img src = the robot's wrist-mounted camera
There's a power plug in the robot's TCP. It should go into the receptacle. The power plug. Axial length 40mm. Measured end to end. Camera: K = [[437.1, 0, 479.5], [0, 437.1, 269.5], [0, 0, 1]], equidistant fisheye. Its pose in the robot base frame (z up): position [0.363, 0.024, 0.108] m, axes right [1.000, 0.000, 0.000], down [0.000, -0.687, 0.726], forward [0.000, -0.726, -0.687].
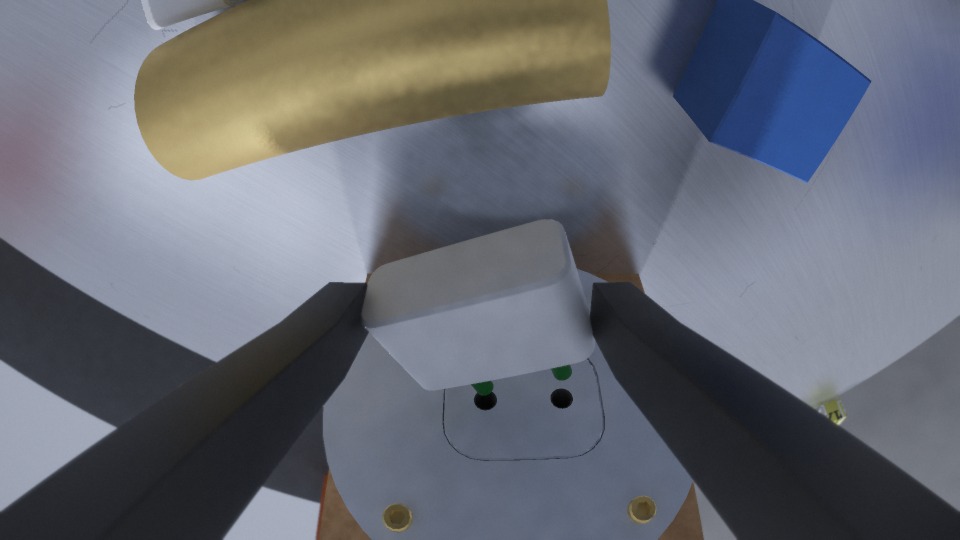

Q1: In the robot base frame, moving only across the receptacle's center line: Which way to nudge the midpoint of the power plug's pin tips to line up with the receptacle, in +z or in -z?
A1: +z
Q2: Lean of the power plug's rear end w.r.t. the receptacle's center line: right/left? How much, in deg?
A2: Left, 21 degrees
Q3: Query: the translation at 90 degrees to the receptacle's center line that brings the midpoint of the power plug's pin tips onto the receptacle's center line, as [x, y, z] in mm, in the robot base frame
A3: [0.6, 0.0, 1.0]
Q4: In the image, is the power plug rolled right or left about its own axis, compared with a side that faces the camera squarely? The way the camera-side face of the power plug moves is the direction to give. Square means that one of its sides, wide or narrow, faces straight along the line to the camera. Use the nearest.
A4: Left
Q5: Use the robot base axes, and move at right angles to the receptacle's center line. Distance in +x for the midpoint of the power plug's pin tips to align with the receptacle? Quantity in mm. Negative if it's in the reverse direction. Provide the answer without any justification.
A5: 0.6
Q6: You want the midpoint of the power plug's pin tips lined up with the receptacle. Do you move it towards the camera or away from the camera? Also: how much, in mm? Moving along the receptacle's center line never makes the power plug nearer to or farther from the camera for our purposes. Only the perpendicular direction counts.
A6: Towards, 0.9 mm
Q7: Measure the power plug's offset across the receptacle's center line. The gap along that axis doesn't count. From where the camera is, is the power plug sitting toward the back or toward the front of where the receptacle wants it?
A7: back
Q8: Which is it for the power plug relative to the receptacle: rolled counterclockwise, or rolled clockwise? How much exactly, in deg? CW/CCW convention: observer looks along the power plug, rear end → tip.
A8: 0 degrees
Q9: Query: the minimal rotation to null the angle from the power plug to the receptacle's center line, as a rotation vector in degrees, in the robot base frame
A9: [1, 0, -21]
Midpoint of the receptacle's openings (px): (523, 399)
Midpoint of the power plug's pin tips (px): (523, 381)
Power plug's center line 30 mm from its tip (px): (477, 305)
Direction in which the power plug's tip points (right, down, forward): [0.36, 0.65, 0.67]
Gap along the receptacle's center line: 7.6 mm
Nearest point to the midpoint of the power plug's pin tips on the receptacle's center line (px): (526, 385)
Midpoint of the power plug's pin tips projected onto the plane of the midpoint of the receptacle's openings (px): (521, 395)
